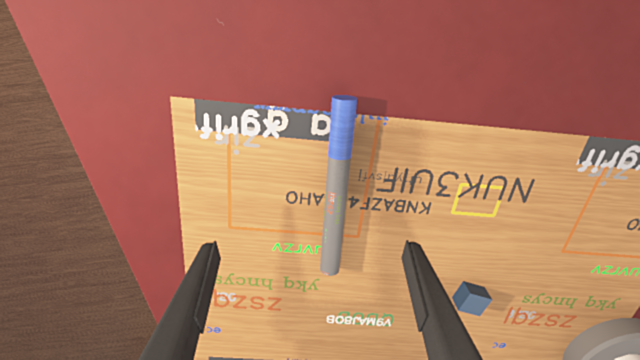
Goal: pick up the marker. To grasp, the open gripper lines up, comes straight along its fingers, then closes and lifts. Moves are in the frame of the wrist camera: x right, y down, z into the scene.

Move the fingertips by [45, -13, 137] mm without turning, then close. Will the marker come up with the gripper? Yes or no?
No

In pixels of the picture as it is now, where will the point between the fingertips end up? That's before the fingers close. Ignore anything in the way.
[378, 193]

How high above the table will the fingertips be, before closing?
11 mm

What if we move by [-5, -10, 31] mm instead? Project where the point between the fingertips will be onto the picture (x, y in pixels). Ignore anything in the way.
[301, 211]

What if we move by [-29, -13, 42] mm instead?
[250, 202]

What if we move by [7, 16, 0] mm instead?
[332, 296]
